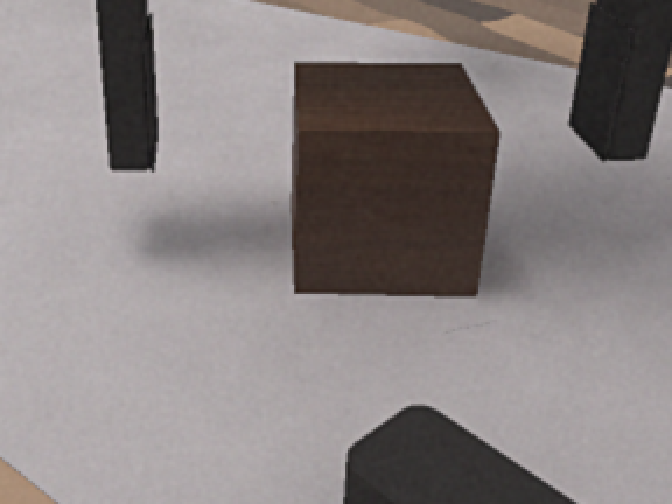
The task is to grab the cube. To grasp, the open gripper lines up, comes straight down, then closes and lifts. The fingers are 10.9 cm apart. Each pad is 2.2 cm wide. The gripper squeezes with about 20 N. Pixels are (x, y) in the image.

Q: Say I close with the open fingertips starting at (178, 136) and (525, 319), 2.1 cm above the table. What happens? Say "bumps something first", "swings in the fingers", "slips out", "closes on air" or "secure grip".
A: slips out
